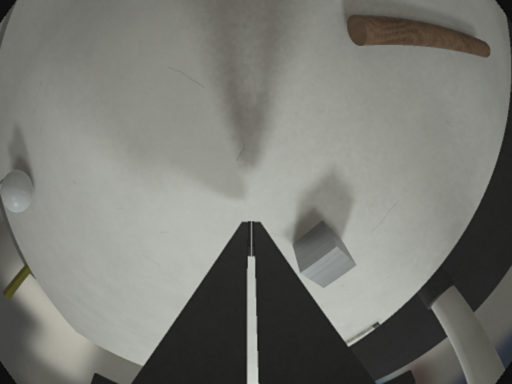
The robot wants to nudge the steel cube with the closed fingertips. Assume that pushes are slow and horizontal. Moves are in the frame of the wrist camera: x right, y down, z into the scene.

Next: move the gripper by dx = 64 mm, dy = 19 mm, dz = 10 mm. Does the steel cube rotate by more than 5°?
Yes.

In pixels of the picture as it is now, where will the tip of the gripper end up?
(339, 247)
